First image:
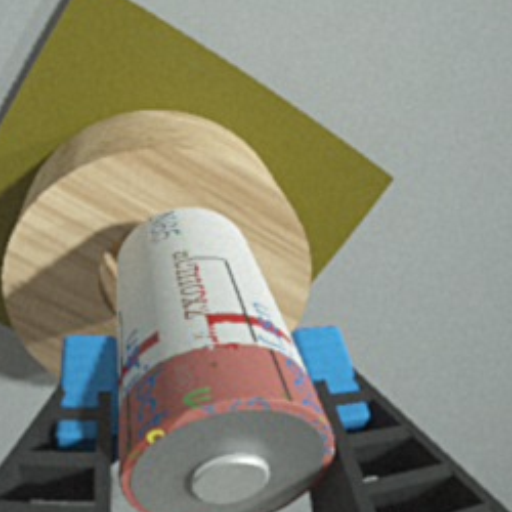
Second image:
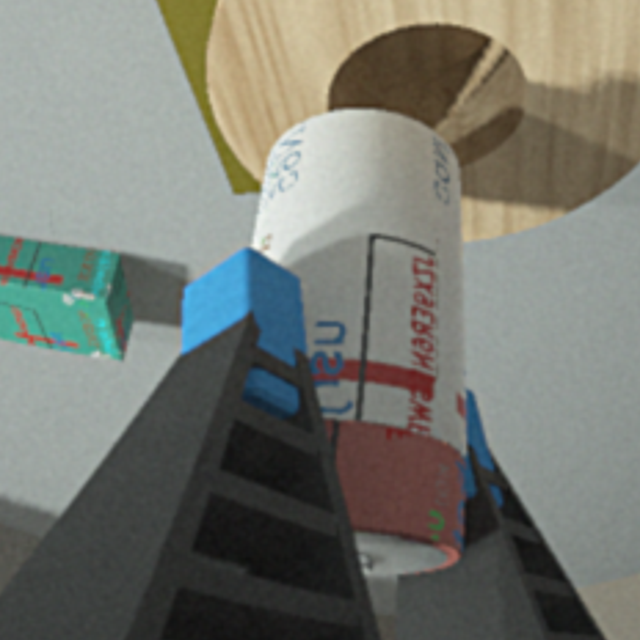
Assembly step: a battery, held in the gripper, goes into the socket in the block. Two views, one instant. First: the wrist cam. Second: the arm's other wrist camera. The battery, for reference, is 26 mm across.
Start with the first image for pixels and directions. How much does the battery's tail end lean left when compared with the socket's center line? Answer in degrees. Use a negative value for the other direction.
-1
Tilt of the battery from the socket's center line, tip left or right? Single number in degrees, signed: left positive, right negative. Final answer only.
1
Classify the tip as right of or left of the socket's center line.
Right
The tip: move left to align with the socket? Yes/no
Yes
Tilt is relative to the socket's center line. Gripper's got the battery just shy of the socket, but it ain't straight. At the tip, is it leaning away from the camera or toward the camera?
Away
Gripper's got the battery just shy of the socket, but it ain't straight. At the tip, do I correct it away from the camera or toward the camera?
Toward
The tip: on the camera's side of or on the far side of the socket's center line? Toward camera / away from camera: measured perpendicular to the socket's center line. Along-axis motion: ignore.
Camera's side
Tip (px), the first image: (183, 267)
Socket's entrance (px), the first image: (163, 280)
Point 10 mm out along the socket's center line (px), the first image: (167, 307)
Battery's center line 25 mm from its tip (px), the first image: (202, 348)
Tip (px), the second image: (363, 176)
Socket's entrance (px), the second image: (428, 104)
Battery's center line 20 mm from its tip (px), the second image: (354, 304)
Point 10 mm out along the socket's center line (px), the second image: (433, 157)
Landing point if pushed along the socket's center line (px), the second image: (363, 124)
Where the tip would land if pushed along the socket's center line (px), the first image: (178, 242)
